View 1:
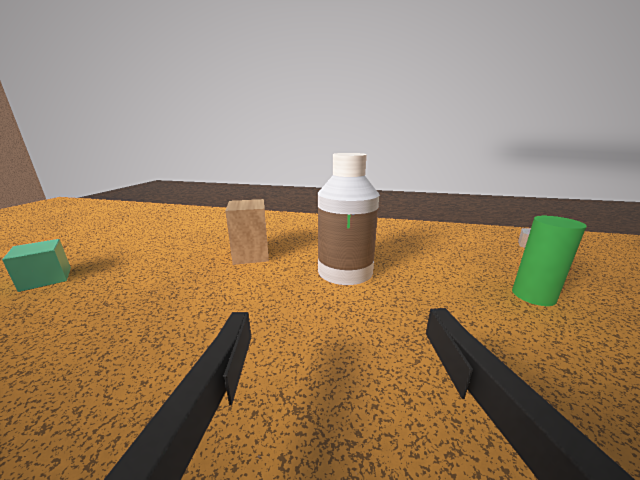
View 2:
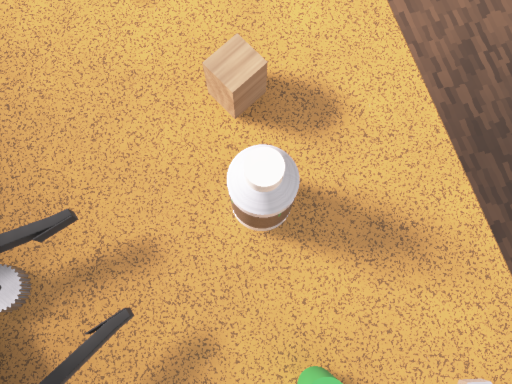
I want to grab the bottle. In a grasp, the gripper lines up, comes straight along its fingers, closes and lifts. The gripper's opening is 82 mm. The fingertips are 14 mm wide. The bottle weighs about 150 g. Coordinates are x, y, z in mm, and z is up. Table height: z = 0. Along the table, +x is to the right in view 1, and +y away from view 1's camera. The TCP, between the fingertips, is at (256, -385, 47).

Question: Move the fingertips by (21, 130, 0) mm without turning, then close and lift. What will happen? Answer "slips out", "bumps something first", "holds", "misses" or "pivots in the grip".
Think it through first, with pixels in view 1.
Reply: Open fingertips: (308, 228) and (398, 227)
Their height above the table: 48 mm
Way in: clear.
The fingers overlap it by 20 mm from their tips.
Width at the pads: 51 mm
Once gripped, the pads press on it about 20° from head-on.
Weight: about 150 g
Center of mass: (346, 226)
The pads can hold that.
Answer: holds
